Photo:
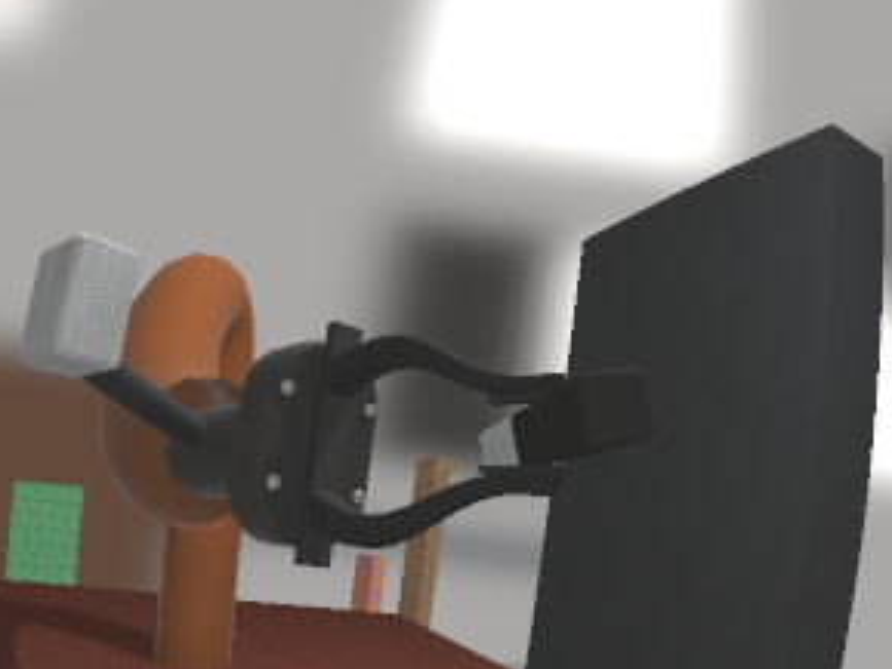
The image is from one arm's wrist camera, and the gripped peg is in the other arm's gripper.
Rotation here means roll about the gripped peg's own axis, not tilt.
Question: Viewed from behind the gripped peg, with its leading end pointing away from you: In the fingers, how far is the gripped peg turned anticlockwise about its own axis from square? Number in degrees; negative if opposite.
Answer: -18.4

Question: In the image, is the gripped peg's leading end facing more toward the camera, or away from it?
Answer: Toward

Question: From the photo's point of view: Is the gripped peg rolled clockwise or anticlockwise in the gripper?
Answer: Anticlockwise

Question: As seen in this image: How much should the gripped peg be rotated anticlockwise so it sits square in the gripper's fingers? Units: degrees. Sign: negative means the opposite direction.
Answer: -18.4
